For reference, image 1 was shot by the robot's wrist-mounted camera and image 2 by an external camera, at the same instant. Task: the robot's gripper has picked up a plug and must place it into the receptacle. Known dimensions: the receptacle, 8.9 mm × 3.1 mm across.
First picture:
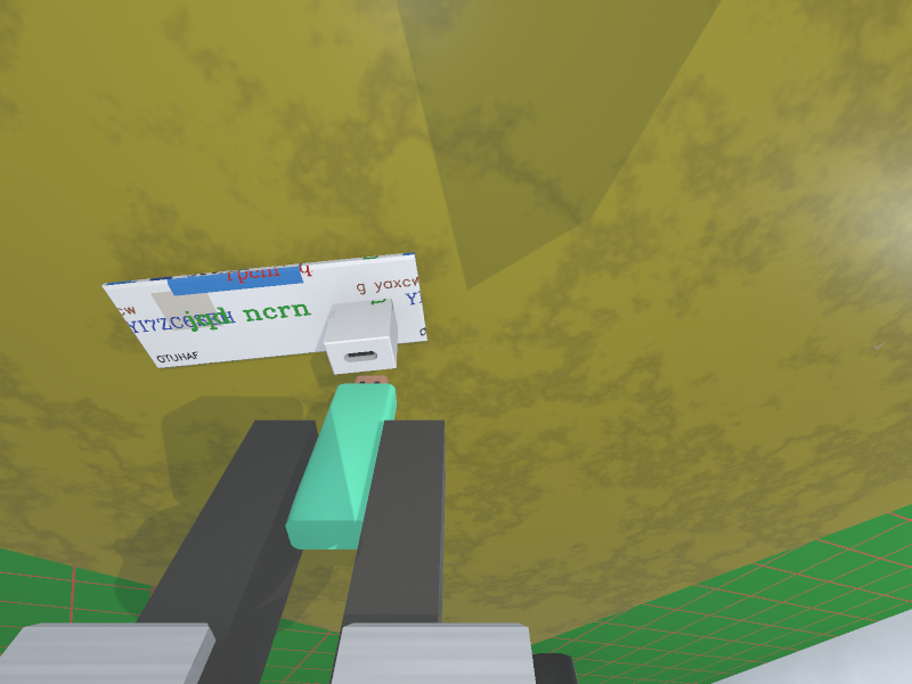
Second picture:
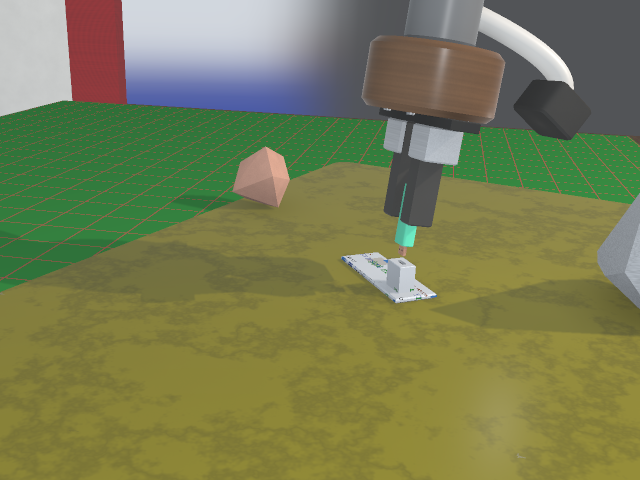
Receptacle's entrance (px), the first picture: (360, 356)
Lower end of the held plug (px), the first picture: (372, 379)
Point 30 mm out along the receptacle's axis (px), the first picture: (347, 449)
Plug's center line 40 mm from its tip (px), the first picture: (336, 508)
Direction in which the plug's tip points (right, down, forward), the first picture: [0.00, -0.51, 0.86]
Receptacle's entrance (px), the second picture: (401, 262)
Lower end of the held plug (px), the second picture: (401, 254)
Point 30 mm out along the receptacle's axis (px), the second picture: (405, 218)
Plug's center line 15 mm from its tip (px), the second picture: (405, 232)
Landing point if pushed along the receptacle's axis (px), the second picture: (401, 264)
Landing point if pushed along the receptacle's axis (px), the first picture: (374, 362)
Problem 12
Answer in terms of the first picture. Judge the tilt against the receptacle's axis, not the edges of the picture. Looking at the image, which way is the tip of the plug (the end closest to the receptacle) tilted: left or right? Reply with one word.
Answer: right
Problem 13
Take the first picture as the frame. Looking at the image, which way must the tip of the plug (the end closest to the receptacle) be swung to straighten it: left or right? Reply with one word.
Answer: left
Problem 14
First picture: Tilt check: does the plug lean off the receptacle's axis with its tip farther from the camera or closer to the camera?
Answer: Farther
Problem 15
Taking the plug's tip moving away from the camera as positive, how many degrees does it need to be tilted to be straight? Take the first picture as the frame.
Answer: -8°
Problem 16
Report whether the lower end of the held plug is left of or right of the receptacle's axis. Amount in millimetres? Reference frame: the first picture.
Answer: Right, 3.6 mm
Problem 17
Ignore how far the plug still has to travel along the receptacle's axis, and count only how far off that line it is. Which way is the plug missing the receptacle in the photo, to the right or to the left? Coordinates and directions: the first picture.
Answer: It's missing it to the right.
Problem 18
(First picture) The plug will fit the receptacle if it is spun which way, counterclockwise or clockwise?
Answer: counterclockwise
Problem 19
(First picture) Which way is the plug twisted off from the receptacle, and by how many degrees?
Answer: Clockwise, 4°
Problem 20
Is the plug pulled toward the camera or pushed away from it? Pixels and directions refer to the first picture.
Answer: pushed
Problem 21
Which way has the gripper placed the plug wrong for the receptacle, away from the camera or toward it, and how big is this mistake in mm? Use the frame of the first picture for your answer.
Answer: Away from the camera, 1.3 mm.
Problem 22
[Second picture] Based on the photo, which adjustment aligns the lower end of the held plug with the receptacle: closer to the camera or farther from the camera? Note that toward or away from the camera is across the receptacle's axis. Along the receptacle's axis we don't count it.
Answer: Farther
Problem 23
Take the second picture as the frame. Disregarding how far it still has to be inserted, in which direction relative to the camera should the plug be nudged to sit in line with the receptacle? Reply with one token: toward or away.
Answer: away
